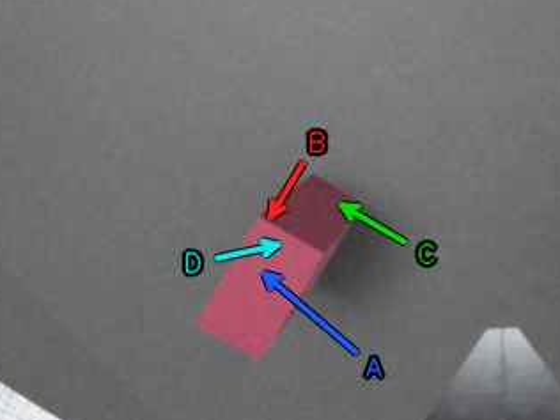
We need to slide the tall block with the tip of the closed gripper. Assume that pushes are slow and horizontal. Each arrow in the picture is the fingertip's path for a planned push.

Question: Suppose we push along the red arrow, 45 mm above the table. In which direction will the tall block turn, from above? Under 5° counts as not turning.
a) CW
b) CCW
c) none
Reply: b

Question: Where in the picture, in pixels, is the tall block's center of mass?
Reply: (289, 256)

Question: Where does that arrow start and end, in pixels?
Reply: From (302, 163) to (271, 216)
